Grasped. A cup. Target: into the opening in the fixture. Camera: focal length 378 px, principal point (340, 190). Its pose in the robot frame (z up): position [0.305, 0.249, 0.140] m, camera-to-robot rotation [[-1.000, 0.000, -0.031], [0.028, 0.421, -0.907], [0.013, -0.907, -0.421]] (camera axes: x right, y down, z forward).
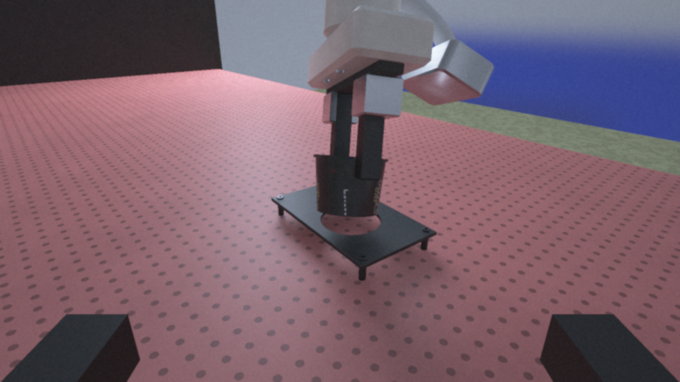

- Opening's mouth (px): (350, 219)
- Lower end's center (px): (347, 211)
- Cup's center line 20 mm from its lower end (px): (349, 183)
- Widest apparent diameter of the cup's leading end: 60 px
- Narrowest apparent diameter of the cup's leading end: 9 px
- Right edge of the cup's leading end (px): (377, 213)
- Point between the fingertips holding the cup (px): (350, 175)
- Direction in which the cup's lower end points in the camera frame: [-0.07, 0.99, 0.10]
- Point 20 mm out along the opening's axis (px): (351, 195)
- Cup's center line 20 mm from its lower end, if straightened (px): (347, 185)
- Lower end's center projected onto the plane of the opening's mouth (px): (346, 231)
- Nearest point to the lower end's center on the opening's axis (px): (351, 199)
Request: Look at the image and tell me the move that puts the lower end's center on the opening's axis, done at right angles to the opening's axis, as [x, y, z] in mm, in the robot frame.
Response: [-3.9, -18.5, 0.0]
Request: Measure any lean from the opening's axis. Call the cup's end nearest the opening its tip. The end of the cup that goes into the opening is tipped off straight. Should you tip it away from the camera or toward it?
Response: away
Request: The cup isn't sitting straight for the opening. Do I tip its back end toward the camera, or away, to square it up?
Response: Toward
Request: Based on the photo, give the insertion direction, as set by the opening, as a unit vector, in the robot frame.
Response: [0.00, 0.00, -1.00]
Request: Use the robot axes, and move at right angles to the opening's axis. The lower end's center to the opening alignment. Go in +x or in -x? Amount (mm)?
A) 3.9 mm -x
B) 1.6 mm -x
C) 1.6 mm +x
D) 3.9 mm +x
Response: A
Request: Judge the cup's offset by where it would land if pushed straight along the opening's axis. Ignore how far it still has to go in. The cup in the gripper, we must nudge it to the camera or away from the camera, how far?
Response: Away from the camera, 18.8 mm.
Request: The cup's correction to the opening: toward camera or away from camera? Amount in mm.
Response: Away from camera, 18.8 mm.
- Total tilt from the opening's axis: 19°
